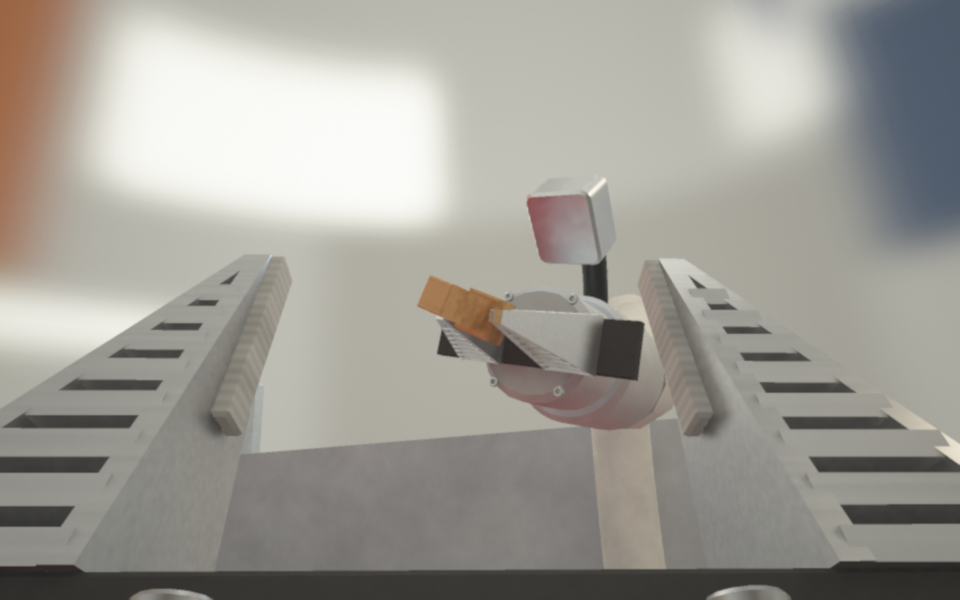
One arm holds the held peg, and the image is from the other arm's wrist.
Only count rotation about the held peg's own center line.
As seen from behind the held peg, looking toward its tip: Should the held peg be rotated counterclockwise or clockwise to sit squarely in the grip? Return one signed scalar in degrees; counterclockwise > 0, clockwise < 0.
-15
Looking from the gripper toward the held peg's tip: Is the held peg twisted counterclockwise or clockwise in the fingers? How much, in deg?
Counterclockwise, 15 deg
